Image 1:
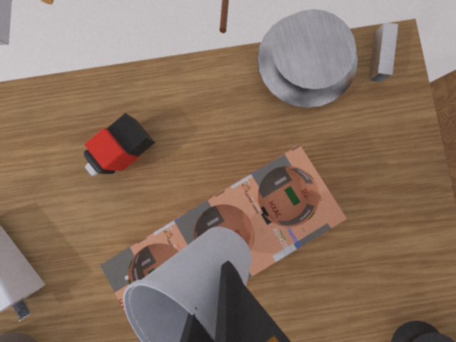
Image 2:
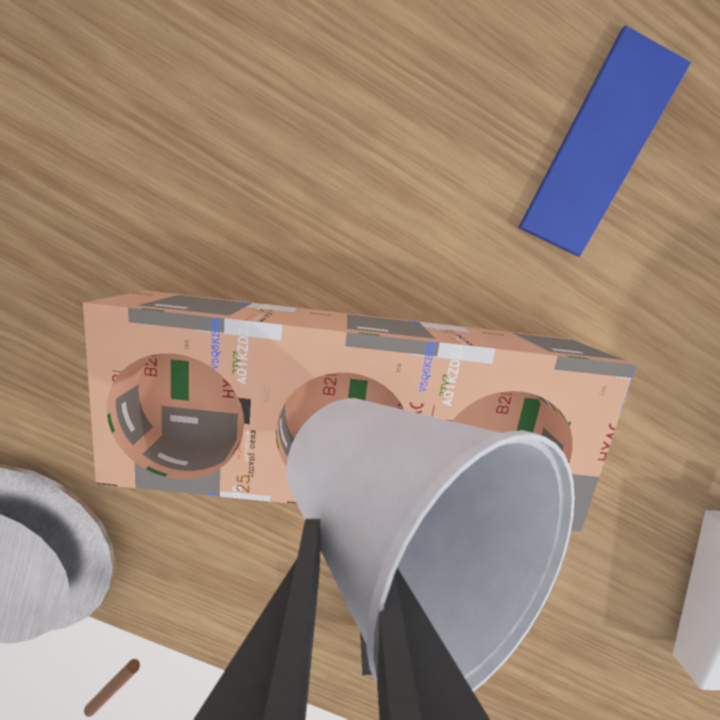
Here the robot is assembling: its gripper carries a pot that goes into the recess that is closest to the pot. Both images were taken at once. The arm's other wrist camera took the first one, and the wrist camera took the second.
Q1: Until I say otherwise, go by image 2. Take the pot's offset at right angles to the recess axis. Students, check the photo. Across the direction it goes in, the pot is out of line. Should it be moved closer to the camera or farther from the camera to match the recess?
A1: Farther
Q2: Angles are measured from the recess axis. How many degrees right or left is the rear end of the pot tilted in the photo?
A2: 32° right.
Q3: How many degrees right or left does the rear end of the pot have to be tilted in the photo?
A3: 32° left.
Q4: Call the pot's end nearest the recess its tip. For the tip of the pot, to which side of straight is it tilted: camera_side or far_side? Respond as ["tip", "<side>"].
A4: ["tip", "far_side"]
